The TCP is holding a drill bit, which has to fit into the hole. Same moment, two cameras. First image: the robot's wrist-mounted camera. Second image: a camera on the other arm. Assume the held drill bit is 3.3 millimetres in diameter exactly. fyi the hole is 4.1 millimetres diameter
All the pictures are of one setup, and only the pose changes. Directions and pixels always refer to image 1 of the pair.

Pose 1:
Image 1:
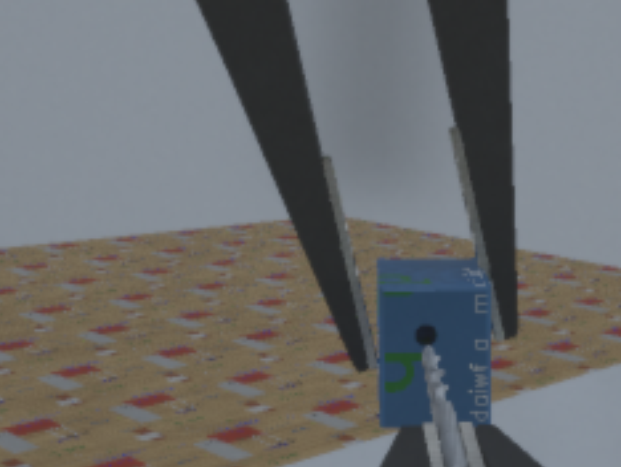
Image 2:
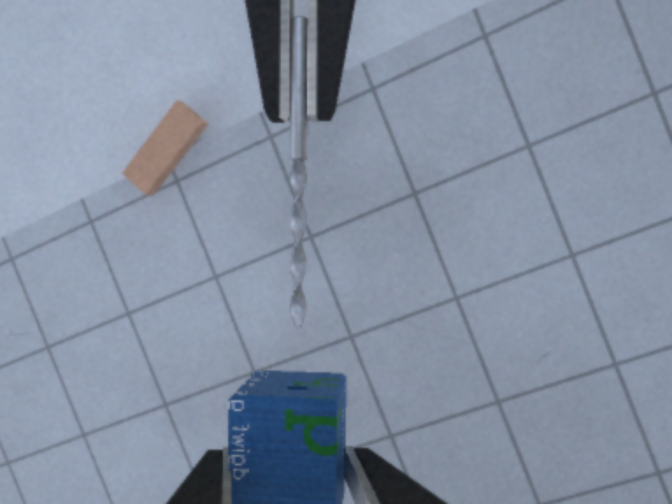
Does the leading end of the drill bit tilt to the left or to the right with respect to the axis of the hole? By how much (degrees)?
0.0°

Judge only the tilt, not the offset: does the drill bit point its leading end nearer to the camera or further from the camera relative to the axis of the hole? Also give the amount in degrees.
0.0°

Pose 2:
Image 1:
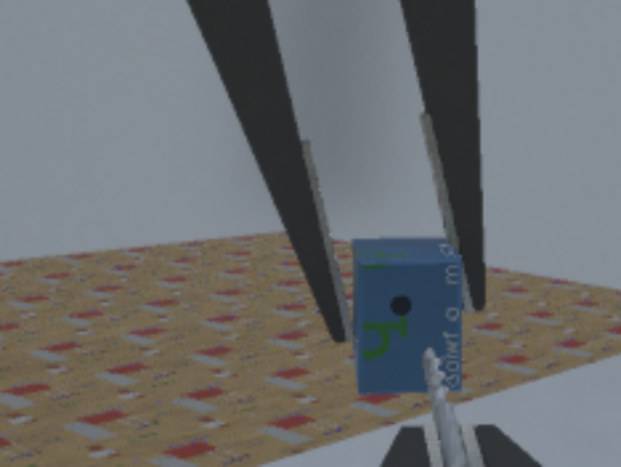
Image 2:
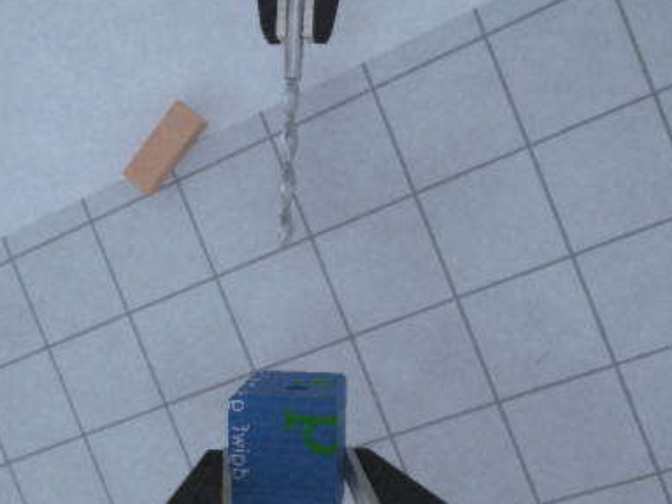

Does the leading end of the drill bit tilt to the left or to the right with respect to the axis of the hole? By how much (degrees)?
2.6° right

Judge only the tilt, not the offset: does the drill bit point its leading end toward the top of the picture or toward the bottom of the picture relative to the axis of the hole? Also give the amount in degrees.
0.0°

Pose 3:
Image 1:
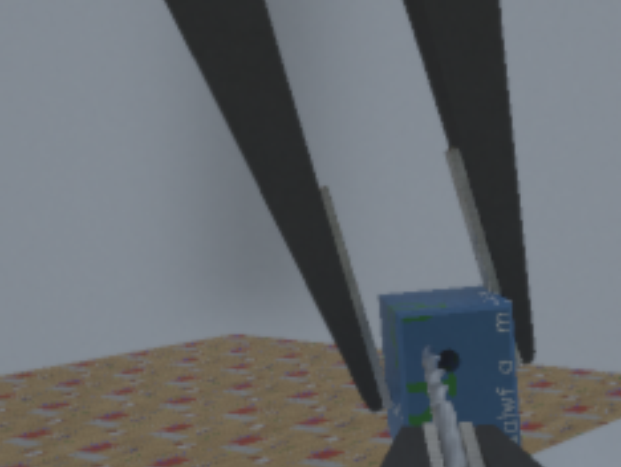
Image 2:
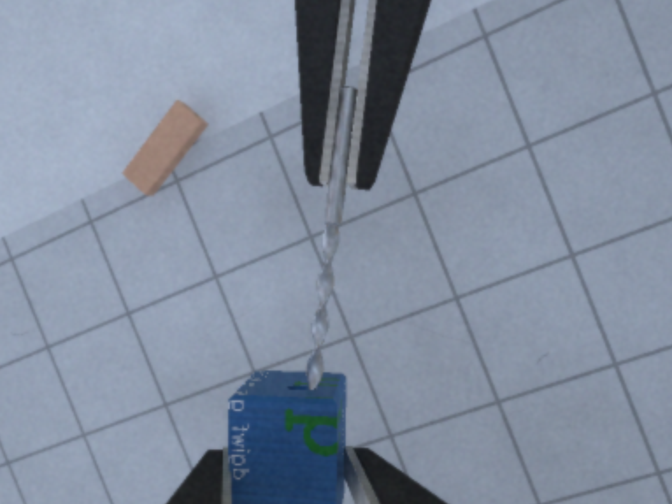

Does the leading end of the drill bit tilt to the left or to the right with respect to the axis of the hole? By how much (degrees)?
5.6° right

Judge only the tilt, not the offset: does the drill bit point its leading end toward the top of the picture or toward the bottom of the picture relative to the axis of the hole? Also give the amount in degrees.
5.8° up

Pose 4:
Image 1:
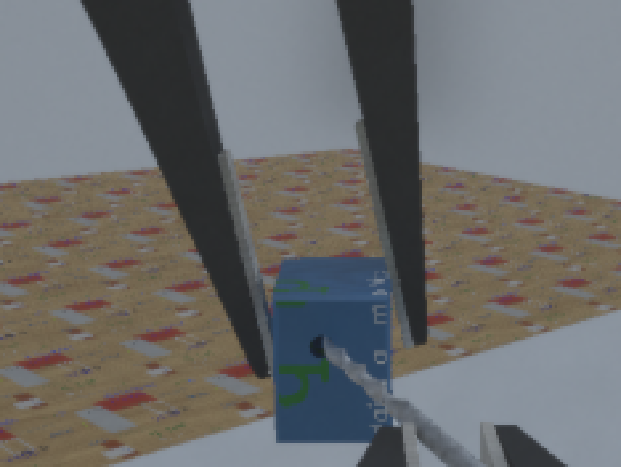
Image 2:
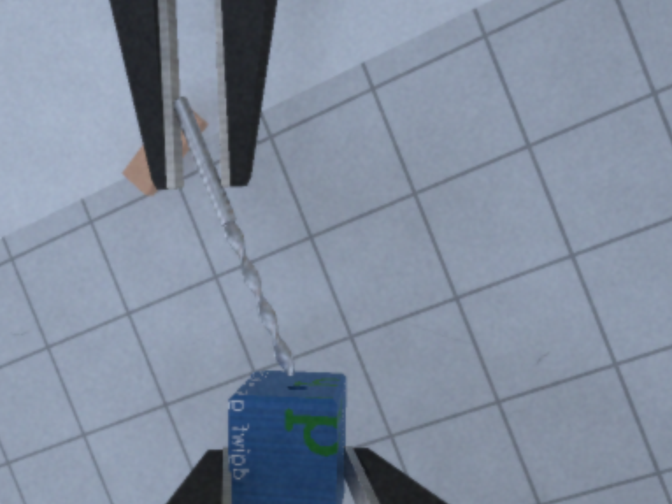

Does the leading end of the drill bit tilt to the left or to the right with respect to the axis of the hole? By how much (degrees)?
22.5° left
